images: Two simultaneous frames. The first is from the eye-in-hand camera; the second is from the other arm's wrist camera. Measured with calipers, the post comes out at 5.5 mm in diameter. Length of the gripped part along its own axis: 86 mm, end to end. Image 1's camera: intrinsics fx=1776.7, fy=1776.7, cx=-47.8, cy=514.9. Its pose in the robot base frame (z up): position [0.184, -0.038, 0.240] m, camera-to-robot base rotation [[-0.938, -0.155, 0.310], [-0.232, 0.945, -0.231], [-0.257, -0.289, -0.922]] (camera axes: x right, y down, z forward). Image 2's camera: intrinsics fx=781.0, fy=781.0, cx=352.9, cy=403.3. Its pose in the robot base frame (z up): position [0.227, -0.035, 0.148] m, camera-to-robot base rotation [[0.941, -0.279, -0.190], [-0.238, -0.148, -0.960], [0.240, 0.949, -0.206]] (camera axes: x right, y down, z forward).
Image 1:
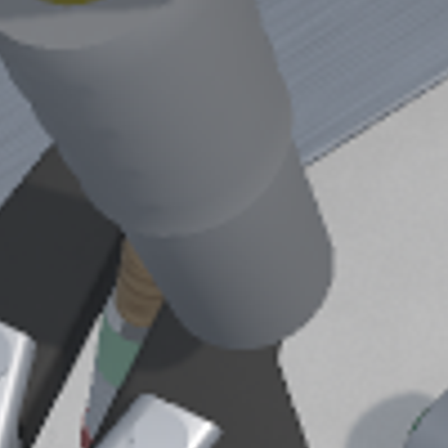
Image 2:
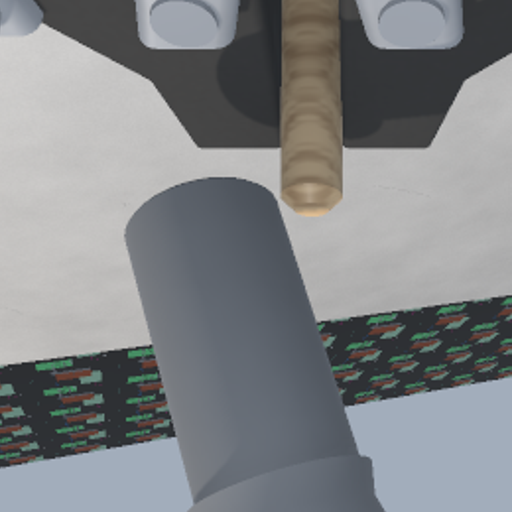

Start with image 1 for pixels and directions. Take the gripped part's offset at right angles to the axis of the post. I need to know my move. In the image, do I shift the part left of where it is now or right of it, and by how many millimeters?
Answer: Left of it, 7.5 mm
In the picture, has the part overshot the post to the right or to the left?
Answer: It has overshot to the right.
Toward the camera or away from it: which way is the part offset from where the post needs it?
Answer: Toward
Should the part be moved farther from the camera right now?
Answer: Yes
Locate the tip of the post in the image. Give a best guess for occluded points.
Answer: [170, 185]
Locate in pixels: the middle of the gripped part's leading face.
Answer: [249, 271]
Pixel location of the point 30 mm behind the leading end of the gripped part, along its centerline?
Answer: [153, 77]
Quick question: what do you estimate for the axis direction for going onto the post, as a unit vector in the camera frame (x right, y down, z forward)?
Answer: [0.02, 0.24, 0.97]
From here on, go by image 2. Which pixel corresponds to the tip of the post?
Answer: [311, 209]
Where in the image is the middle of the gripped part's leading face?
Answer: [202, 222]
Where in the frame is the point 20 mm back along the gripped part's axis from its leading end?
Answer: [270, 452]
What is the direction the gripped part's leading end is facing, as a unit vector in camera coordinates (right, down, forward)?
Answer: [-0.30, -0.92, 0.26]
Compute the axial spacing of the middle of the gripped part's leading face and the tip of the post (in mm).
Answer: 3.1 mm
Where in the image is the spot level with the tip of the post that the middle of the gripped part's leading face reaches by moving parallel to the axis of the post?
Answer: [203, 186]
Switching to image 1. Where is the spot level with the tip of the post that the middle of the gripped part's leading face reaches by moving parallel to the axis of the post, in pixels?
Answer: [243, 286]
